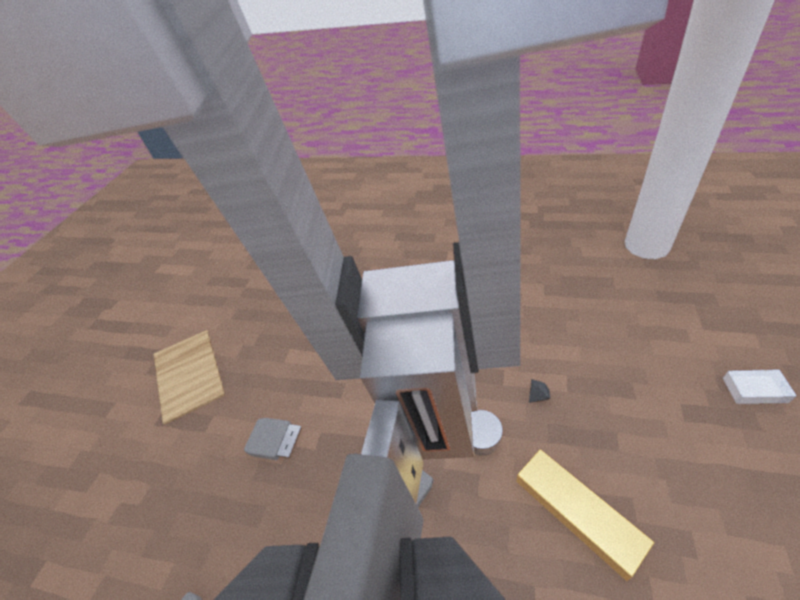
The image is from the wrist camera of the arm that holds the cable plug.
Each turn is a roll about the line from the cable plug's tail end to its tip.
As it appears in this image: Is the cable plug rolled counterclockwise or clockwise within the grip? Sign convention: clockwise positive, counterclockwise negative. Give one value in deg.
-11

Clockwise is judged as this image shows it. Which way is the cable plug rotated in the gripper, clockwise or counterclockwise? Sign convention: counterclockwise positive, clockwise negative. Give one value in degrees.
11

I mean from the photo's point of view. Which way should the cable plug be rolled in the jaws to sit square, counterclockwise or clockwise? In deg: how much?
Clockwise, 11°
